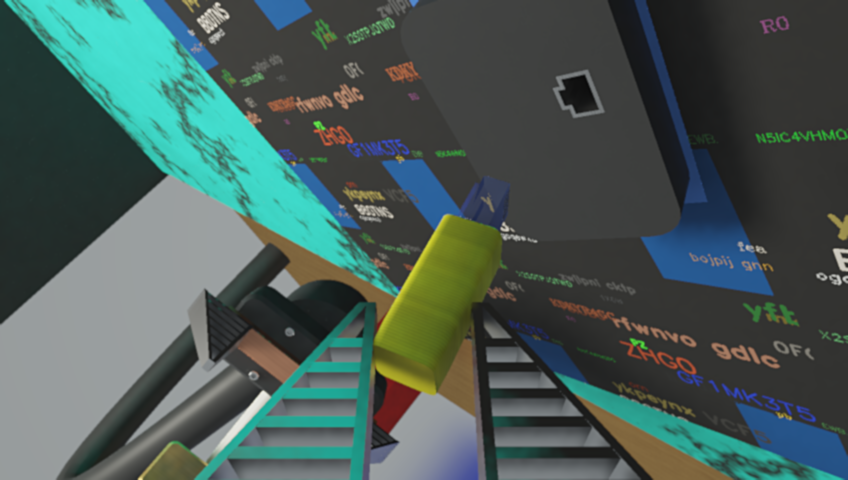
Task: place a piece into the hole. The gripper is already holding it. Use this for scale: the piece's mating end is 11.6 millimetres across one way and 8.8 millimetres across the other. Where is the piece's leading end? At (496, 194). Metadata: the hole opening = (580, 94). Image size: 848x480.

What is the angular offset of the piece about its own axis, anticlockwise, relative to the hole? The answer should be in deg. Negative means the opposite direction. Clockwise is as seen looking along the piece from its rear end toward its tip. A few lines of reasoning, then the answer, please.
Across its tip, its midline runs from (480, 189) to (513, 199)
Matched to the hole, that would run from (481, 196) to (511, 193)
So it's rolled about 28° clockwise
=> -28
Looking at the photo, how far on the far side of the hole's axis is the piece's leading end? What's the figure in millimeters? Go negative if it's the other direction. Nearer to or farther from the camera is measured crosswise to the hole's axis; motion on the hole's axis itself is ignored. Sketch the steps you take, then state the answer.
Tip at (496, 194), hole at (580, 94)
Gap along the axis ≈ 42.8 mm
Pushed straight in, it lands at (547, 91)
Its miss has a component of 9.7 px further from the camera
Scale that way ≈ 2.88 px/mm
Offset = 9.7 / 2.88 = 3.4 mm
=> +3.4
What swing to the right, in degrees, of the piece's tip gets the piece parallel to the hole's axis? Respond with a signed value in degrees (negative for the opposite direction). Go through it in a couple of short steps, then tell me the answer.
Tip at (496, 194)
50 mm back along its center line: (407, 364)
If it were straight, that would be at (412, 366)
The difference has a component of 6.1 px to the left
At about 4.94 px/mm, that's 6.1 / 4.94 = 1.2 mm
Its rear end leans asin(1.2 / 50) = 1° that way, so its tip points to the right
=> -1
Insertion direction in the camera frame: [0.40, -0.73, 0.55]
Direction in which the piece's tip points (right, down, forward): [0.43, -0.73, 0.53]
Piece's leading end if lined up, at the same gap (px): (533, 201)
